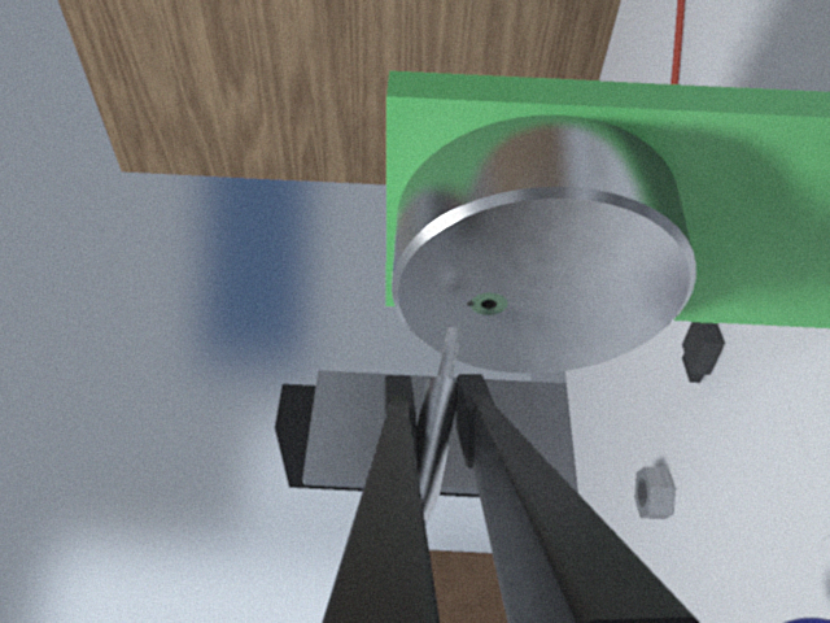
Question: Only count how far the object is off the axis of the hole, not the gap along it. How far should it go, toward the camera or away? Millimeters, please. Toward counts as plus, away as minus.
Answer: +1.9 mm
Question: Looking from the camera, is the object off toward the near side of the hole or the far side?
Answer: Far side
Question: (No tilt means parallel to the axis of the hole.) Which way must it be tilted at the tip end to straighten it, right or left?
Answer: left
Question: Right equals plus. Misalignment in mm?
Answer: -9.3 mm
